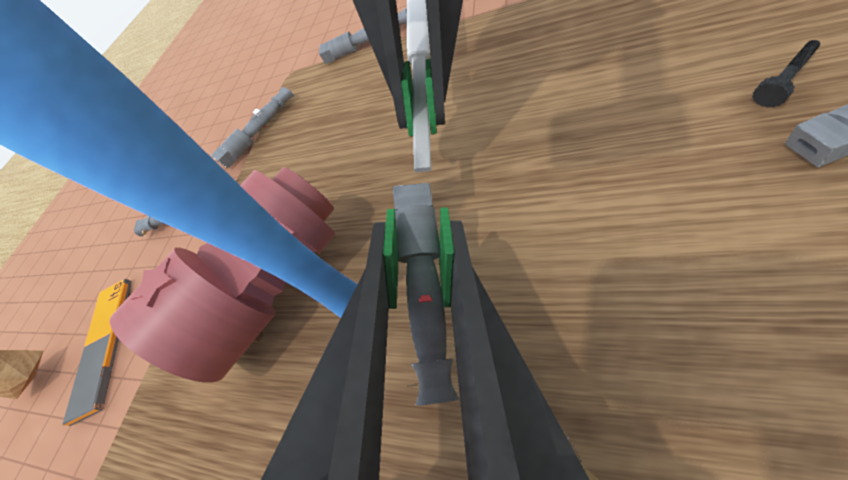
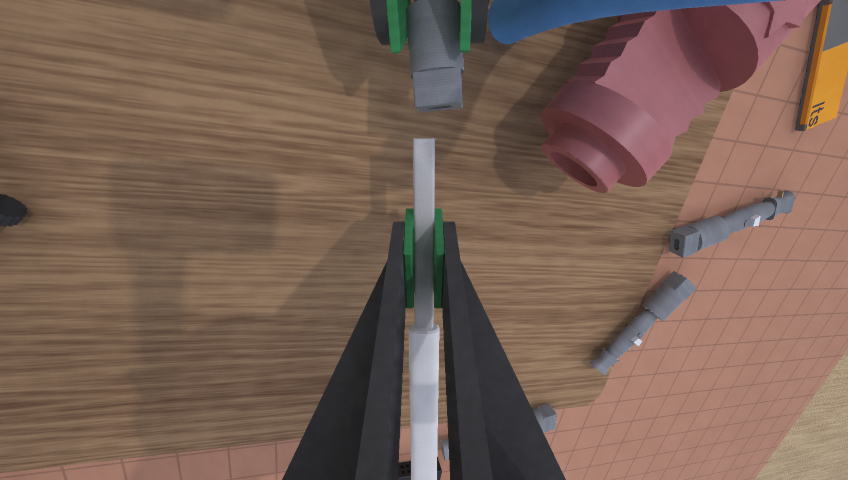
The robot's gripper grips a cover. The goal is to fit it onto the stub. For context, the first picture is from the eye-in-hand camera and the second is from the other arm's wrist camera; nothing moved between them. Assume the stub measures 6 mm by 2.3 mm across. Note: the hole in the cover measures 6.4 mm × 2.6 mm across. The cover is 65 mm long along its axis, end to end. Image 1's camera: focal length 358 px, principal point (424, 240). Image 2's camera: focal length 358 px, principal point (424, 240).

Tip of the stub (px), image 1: (422, 169)
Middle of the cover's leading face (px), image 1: (411, 189)
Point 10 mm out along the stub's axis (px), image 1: (423, 193)
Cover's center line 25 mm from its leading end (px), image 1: (420, 262)
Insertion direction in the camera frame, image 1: [-0.03, -0.88, 0.47]
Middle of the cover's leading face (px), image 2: (439, 107)
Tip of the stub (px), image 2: (423, 138)
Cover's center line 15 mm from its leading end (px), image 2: (435, 46)
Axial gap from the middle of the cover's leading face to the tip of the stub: 7.8 mm
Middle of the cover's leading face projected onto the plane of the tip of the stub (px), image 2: (439, 138)
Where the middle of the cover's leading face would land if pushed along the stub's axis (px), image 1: (411, 171)
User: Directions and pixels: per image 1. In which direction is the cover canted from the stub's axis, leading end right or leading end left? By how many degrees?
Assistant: 5.6° left
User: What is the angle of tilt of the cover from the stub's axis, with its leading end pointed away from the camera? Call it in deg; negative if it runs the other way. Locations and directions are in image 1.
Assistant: -10.3
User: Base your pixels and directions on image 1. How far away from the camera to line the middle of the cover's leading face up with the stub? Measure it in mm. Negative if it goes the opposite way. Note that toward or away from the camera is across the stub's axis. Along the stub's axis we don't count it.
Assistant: -0.6
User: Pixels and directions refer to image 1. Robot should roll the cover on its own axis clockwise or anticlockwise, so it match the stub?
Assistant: anticlockwise
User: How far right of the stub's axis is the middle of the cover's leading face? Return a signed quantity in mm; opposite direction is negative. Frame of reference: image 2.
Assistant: +4.1
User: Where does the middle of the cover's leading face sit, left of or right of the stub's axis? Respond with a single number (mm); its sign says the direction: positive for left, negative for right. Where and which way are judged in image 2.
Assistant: -4.1
